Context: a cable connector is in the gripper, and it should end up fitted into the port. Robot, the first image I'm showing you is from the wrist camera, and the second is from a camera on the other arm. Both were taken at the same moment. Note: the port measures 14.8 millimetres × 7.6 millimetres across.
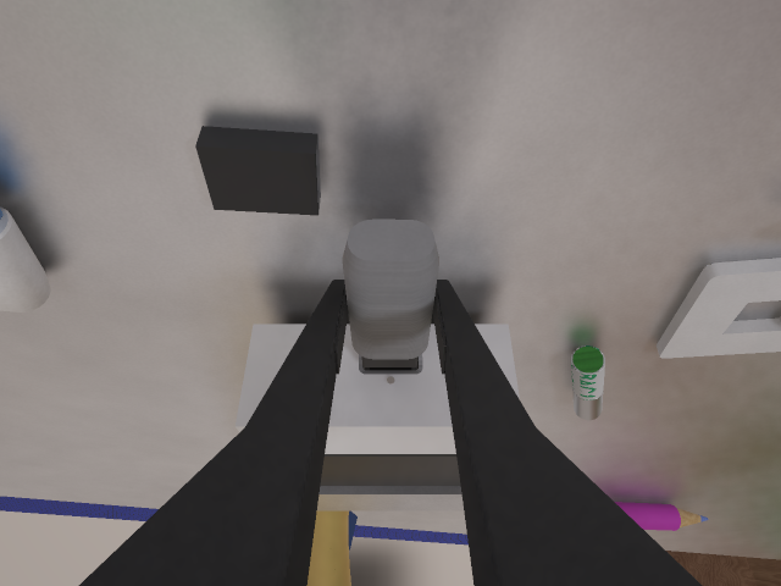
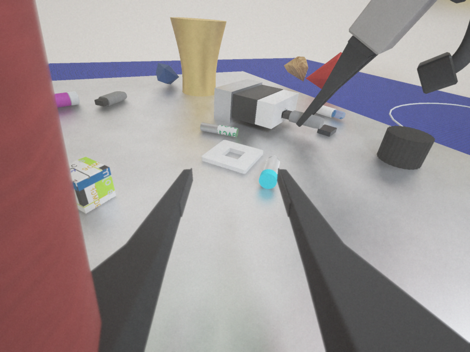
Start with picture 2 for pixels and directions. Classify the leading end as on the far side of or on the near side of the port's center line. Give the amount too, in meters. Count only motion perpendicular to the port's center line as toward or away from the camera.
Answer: 0.000 m

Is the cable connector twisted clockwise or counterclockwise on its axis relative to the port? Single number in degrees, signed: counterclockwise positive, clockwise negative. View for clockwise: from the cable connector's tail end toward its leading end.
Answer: 0

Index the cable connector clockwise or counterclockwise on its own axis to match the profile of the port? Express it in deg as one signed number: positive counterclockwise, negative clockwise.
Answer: 0

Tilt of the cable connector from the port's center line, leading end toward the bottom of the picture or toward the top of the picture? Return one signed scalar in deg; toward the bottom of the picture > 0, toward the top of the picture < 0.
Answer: 0

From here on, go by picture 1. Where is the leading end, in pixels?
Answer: (389, 355)

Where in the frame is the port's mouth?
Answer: (390, 357)

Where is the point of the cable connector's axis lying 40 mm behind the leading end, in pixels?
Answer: (390, 263)

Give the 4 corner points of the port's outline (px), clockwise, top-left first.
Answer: (363, 344), (417, 344), (418, 370), (362, 370)

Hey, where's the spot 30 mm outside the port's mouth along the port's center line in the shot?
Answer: (390, 294)

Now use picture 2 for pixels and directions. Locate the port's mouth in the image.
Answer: (284, 113)

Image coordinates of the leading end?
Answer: (285, 114)

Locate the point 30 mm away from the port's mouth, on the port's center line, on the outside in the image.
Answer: (306, 119)

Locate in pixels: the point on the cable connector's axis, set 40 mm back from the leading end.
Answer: (315, 122)

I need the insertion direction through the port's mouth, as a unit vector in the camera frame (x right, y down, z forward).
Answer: [-0.83, -0.35, 0.44]

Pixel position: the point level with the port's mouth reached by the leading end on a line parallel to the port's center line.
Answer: (284, 113)

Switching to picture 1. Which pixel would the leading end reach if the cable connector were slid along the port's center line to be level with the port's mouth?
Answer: (389, 357)

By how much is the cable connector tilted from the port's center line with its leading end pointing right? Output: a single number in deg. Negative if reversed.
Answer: 0
